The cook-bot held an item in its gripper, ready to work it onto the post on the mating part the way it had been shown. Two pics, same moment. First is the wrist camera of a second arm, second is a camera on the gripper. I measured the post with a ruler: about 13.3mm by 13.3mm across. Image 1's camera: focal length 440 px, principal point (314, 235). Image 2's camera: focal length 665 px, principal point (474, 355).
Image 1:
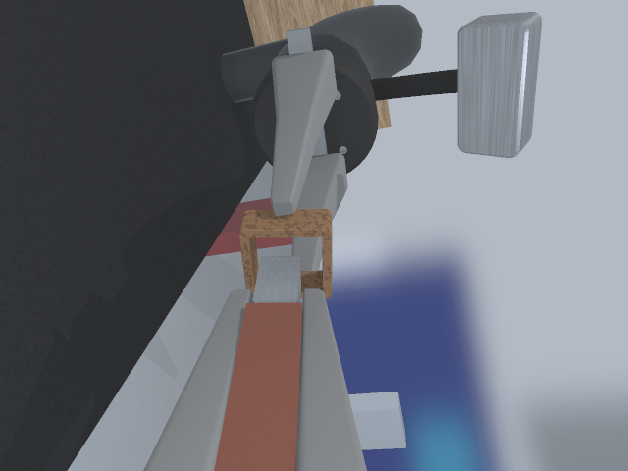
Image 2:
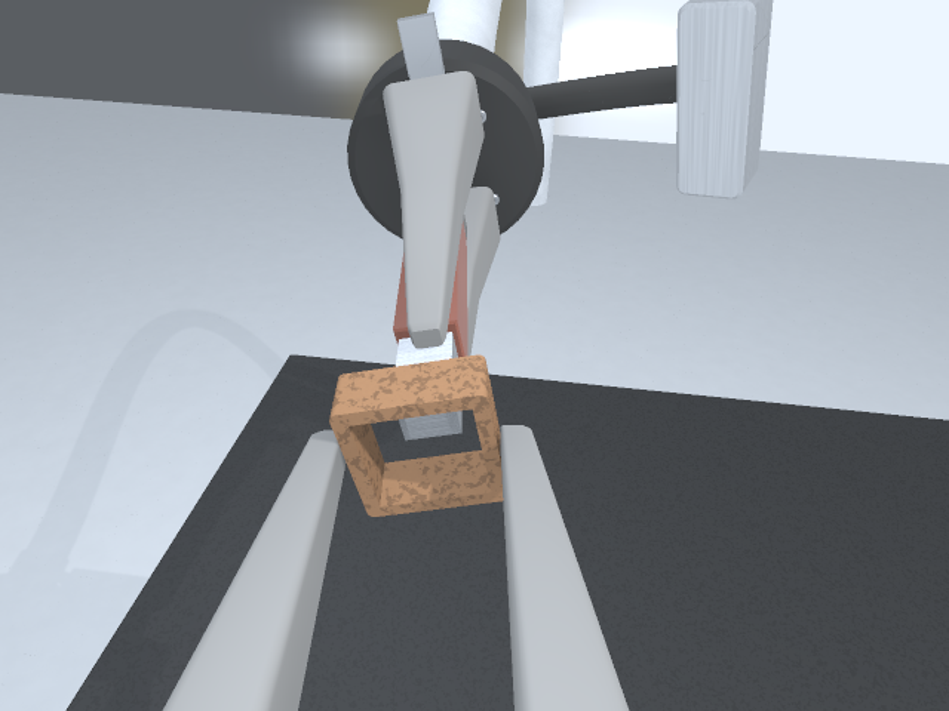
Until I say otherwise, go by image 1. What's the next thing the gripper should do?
It's lined up and straight, so push it straight on.
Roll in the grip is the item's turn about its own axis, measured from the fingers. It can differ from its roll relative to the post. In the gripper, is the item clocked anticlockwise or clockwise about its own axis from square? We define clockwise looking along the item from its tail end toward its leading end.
Anticlockwise
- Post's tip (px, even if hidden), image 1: (281, 268)
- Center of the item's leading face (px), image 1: (287, 266)
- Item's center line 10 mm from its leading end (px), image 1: (288, 249)
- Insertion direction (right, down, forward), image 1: [0.00, 0.56, -0.83]
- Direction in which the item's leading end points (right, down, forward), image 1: [0.00, 0.57, -0.82]
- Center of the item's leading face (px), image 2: (425, 417)
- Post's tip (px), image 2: (427, 422)
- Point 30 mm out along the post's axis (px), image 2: (420, 533)
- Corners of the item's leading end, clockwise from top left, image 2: (336, 374), (484, 352), (505, 457), (374, 474)
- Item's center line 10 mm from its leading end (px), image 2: (423, 451)
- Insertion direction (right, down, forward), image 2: [-0.02, -0.61, 0.79]
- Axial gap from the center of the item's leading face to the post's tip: 1 mm
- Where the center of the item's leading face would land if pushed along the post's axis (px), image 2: (425, 415)
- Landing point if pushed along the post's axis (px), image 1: (287, 267)
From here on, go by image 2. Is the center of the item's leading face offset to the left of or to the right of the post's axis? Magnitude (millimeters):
0 mm
